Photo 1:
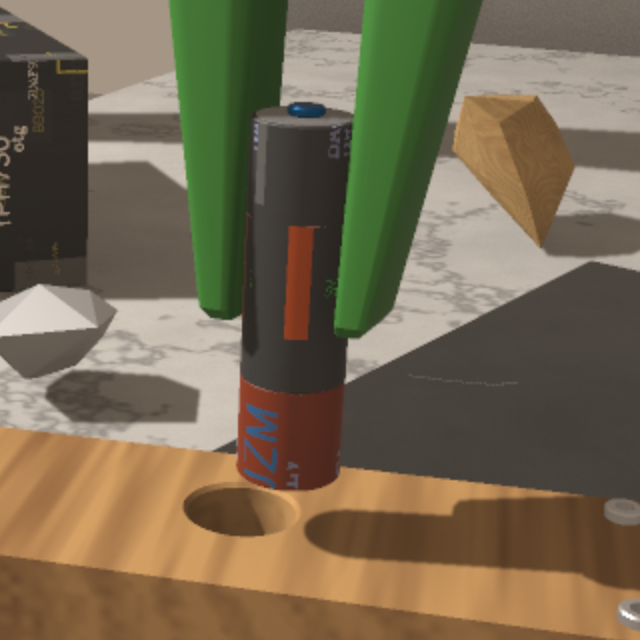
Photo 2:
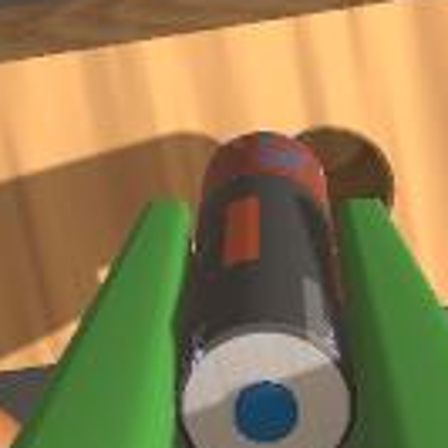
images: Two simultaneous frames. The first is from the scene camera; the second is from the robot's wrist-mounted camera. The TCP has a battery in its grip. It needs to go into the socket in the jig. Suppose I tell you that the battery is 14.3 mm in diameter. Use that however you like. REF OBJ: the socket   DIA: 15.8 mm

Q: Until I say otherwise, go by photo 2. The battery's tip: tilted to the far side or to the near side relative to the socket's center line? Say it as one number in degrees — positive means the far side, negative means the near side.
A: -0.8
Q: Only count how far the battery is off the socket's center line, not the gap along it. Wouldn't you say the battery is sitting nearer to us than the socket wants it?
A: Yes
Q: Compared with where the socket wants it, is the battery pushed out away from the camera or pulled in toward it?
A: Pulled in
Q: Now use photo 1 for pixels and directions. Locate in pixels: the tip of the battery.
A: [287, 470]
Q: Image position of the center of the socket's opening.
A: [241, 508]
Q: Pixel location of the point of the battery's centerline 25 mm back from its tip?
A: [296, 299]
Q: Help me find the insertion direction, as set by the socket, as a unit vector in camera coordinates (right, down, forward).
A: [-0.02, 0.95, 0.31]
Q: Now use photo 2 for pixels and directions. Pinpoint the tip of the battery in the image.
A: [263, 189]
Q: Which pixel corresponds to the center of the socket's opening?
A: [325, 191]
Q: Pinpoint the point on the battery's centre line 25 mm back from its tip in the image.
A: [264, 277]
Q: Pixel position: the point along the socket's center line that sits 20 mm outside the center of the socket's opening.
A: [334, 252]
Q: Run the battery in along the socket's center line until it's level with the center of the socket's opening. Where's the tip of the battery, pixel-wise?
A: [263, 165]
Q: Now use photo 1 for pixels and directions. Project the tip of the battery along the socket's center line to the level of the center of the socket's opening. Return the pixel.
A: [284, 528]
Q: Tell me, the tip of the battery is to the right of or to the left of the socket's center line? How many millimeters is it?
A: right, 6.3 mm
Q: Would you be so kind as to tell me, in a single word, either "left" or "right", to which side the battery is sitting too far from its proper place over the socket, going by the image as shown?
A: right
